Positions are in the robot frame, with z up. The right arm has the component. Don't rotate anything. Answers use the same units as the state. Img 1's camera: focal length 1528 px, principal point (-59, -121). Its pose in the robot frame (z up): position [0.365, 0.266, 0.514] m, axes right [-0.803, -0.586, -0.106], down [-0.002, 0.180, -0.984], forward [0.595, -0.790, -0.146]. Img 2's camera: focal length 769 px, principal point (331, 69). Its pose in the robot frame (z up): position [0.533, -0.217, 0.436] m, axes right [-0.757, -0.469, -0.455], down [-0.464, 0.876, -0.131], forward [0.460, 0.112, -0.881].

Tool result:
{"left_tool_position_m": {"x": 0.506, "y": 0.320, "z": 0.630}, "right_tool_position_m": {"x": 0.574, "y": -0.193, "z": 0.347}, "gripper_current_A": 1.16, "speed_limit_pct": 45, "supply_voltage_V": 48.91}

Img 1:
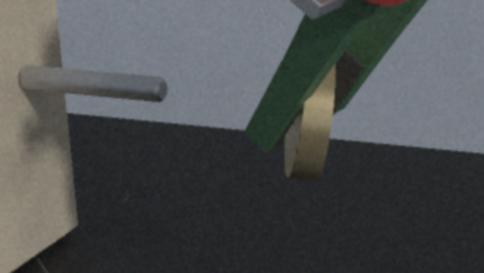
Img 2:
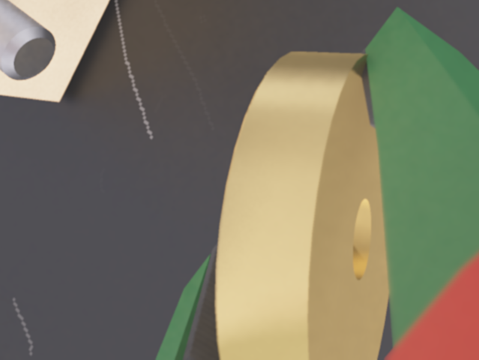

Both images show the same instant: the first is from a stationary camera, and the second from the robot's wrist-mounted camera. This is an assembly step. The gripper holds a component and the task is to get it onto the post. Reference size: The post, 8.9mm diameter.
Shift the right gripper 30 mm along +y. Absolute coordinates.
{"x": 0.574, "y": -0.163, "z": 0.347}
